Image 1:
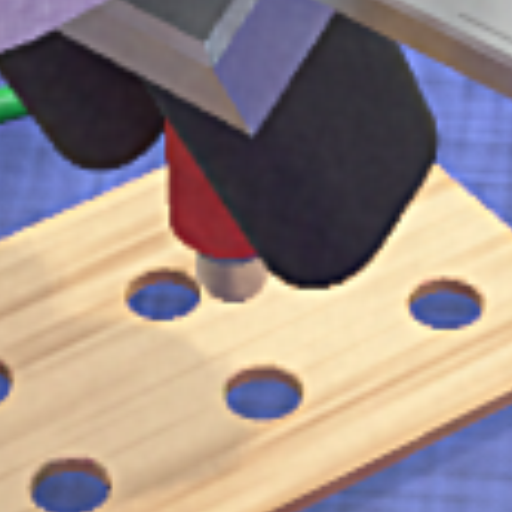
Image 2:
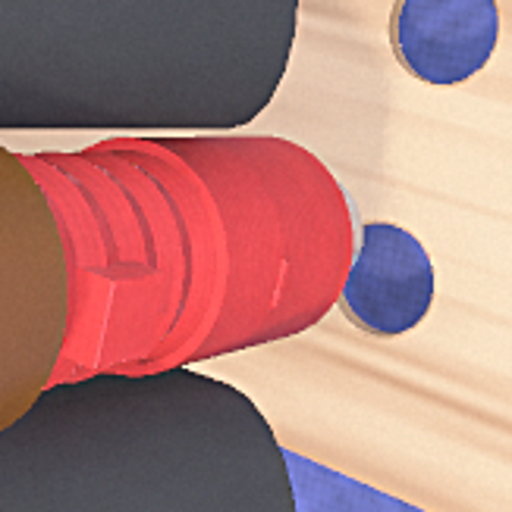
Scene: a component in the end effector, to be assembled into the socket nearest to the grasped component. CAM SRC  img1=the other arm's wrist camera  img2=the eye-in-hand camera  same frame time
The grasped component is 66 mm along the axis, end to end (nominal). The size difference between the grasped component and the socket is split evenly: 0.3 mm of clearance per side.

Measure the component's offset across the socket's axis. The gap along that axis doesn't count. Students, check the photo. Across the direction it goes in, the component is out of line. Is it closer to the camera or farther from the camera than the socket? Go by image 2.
Closer
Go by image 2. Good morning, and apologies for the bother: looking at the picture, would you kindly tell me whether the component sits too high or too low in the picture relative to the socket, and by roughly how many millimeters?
Too high, by 4.3 mm
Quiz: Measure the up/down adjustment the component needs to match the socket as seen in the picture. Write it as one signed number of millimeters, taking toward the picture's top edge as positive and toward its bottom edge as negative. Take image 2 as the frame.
-4.3 mm
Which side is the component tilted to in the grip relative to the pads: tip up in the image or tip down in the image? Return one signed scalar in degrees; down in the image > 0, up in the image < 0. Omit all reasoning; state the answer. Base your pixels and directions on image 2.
0
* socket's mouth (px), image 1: (263, 391)
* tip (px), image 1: (233, 282)
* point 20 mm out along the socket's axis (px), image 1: (260, 230)
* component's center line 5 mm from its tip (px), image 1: (232, 241)
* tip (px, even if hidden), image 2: (320, 228)
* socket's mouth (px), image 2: (379, 279)
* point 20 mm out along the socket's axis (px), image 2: (239, 311)
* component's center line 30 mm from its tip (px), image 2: (29, 270)
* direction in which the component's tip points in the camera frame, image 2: [0.54, 0.00, 0.84]
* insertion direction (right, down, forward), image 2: [0.54, 0.00, 0.84]
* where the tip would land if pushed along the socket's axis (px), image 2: (389, 218)
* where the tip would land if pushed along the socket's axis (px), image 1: (235, 368)
